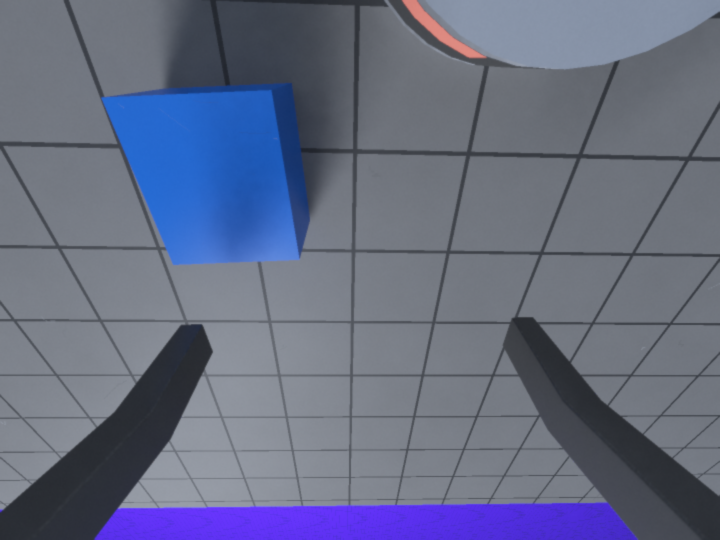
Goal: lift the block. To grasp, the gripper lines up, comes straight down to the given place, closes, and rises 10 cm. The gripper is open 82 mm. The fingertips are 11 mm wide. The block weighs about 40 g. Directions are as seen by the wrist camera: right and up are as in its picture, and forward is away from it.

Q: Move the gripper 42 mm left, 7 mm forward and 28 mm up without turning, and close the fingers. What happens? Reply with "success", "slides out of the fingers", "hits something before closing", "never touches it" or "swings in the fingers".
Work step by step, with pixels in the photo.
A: Open fingertips: [75, 237] and [353, 232]
Their height above the table: 22 mm
Way in: clear.
The fingers overlap it by 5 mm from their tips.
Width at the pads: 37 mm
Once gripped, the pads press on it head-on.
Weight: about 40 g
Center of mass: [232, 174], 16 mm horizontally from the middle of where it's gripped
The pads can hold that.
Answer: success
